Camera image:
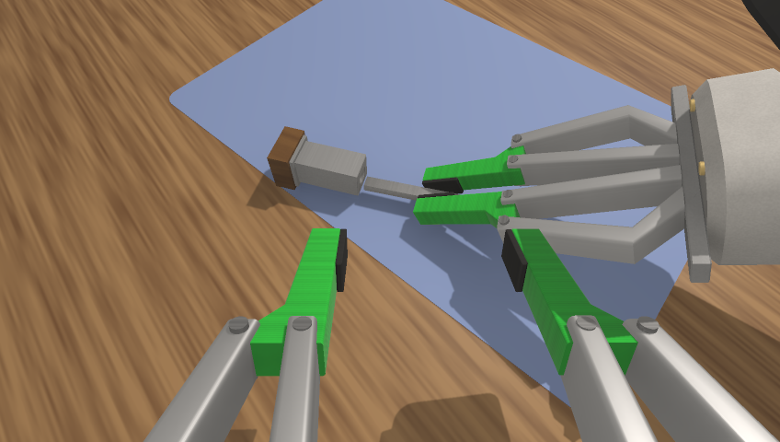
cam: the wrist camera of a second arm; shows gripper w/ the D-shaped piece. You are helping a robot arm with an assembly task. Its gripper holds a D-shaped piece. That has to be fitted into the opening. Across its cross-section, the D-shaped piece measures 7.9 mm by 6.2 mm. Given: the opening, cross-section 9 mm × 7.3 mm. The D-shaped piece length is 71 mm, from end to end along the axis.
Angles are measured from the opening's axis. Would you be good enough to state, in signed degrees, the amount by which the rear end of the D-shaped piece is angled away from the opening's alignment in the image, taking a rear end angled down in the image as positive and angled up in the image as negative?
-2°
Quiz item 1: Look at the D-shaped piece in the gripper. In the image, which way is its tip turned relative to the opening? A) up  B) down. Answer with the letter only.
B
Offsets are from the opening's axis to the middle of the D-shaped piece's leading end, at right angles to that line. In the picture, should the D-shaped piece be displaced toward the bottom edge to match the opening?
No
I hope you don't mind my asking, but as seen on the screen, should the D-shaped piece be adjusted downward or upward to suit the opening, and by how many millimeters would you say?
Upward, 3.8 mm
